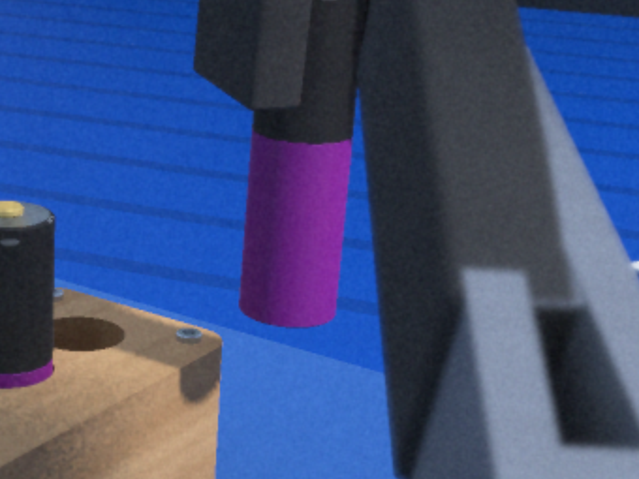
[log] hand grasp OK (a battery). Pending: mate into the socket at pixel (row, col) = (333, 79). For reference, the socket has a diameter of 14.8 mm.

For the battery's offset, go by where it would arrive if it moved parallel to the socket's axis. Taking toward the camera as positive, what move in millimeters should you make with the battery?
-13.5 mm
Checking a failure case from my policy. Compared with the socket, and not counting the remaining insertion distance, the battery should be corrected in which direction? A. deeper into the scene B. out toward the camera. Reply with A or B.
A
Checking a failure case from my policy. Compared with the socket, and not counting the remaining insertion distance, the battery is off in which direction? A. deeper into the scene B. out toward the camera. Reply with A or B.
B
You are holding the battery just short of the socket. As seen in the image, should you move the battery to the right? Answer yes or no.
No
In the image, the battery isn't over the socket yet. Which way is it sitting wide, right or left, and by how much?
Right, 31.8 mm
